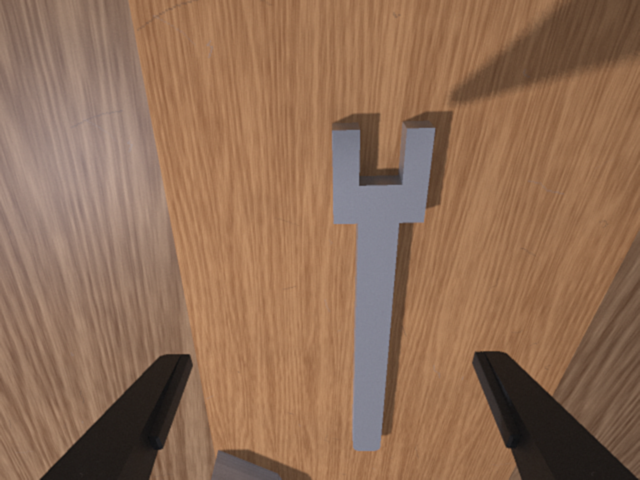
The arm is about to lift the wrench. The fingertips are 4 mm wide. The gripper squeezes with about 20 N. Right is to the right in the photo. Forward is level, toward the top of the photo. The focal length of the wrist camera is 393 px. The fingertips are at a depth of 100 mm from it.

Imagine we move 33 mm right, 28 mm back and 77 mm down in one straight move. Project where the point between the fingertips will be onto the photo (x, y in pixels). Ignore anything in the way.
(401, 270)

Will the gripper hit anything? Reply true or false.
false

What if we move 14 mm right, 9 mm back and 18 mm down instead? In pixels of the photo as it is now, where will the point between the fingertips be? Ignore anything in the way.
(377, 332)

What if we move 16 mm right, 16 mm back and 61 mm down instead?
(368, 270)

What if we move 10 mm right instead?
(370, 358)

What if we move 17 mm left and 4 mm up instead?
(262, 371)
